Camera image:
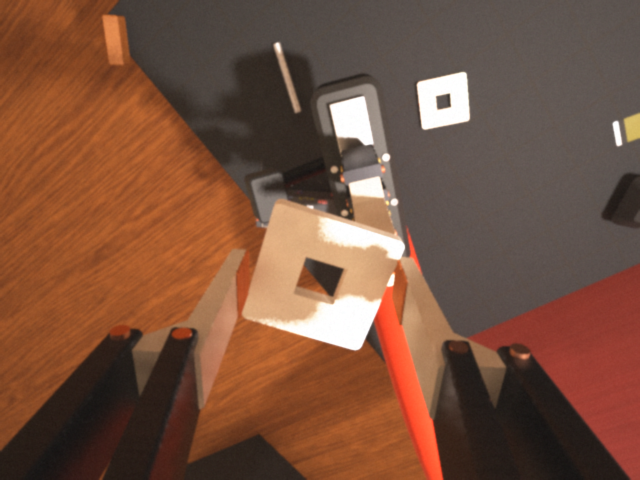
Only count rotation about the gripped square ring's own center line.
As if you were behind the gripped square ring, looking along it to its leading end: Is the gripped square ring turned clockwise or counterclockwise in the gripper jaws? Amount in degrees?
Clockwise, 16°

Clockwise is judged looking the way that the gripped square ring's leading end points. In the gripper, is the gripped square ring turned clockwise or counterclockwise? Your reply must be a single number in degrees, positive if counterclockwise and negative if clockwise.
-16

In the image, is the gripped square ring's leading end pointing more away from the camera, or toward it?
Away

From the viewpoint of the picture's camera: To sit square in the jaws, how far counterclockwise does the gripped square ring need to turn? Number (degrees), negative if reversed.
+16

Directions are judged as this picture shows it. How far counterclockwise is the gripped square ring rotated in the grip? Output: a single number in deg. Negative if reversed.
-16
